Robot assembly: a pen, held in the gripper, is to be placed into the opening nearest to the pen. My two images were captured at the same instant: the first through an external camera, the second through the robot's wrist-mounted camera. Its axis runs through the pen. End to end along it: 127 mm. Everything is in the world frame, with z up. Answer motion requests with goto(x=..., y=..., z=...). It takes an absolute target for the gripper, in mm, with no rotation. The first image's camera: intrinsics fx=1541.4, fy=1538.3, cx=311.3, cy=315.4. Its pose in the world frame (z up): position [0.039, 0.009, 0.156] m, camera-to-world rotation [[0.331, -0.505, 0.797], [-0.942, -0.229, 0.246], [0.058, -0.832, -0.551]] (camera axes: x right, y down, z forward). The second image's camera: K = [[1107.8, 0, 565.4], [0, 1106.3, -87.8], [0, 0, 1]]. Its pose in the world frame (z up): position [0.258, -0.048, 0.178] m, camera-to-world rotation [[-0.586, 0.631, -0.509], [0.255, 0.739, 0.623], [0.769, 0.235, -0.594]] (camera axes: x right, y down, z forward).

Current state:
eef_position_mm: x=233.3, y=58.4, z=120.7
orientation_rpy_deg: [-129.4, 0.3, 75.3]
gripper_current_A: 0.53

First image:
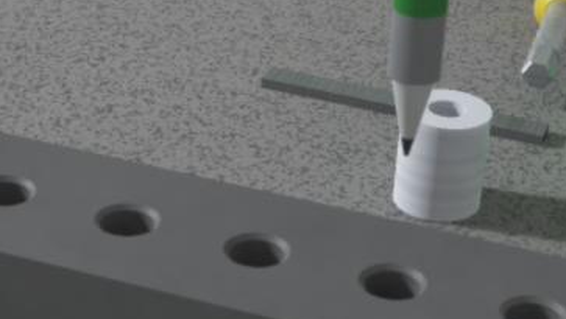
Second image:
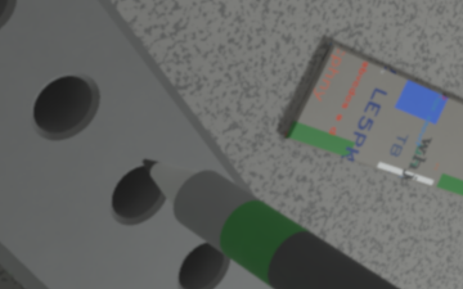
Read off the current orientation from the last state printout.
[-129.4, 0.3, 75.3]
